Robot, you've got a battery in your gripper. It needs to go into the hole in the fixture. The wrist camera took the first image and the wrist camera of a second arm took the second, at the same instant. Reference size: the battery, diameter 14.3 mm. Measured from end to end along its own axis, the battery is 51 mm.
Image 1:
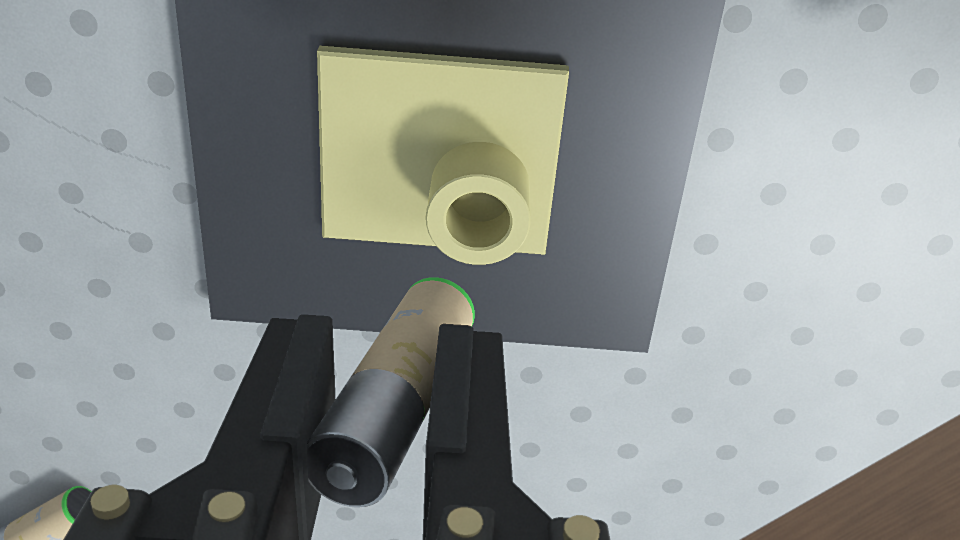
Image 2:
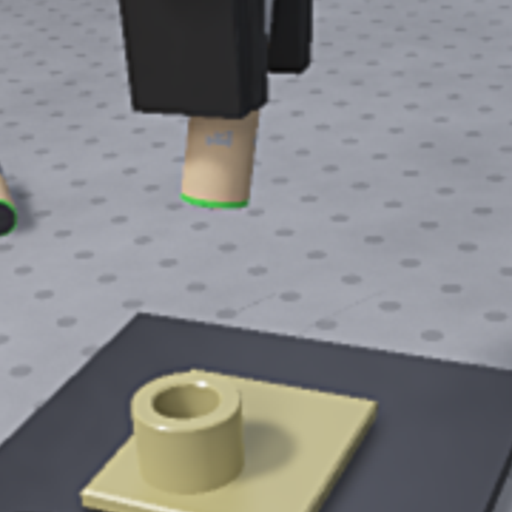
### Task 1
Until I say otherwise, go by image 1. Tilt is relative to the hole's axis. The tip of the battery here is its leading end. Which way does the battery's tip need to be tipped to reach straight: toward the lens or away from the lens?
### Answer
Toward the lens, by 4°.
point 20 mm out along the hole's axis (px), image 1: (474, 267)
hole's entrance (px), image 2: (186, 399)
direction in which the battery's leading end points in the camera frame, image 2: [-0.09, 0.91, 0.41]
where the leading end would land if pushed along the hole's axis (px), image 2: (225, 391)
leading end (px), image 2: (214, 202)
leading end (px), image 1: (440, 308)
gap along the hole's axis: 0.0461 m
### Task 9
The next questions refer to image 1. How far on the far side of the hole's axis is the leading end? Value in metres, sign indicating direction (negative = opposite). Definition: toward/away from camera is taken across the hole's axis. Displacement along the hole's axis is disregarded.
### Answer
-0.0070
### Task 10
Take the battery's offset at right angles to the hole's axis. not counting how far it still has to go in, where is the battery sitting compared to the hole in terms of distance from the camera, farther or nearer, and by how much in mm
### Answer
nearer, 7.0 mm
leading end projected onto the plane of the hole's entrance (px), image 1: (453, 193)
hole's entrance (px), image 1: (477, 221)
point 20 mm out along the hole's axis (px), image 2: (180, 322)
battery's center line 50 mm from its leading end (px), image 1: (343, 472)
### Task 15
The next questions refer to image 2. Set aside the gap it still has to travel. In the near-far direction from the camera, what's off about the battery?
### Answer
It's too far from the camera.
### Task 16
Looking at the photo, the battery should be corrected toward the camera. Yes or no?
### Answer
Yes
